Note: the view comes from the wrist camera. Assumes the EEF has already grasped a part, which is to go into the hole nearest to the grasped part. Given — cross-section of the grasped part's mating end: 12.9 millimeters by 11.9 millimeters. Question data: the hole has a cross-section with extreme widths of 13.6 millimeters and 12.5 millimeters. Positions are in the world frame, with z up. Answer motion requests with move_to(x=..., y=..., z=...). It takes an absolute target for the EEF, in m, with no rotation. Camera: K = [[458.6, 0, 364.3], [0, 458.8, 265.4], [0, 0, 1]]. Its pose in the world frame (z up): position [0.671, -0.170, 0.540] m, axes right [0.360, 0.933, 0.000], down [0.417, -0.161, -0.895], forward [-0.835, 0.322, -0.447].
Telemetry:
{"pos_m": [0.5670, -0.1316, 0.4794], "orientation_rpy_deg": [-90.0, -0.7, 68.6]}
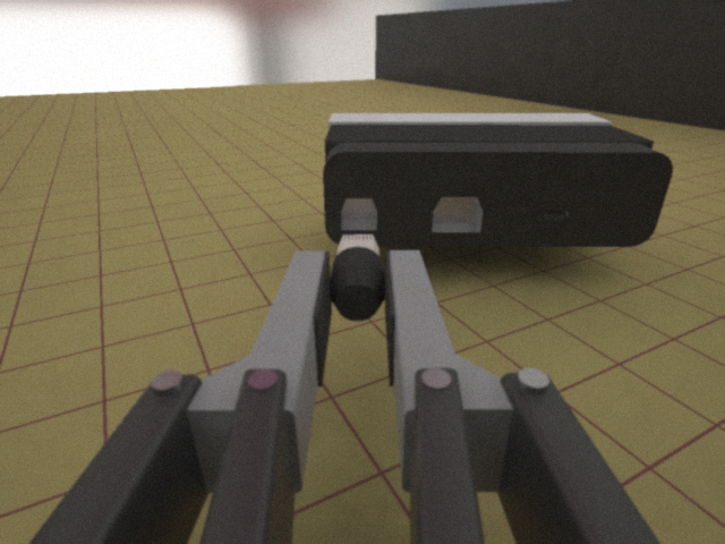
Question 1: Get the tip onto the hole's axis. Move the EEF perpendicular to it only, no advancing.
move_to(x=0.5669, y=-0.1318, z=0.4794)

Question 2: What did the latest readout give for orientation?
[-90.0, -0.7, 68.6]

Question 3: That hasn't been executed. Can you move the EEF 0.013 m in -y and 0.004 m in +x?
move_to(x=0.5710, y=-0.1446, z=0.4794)
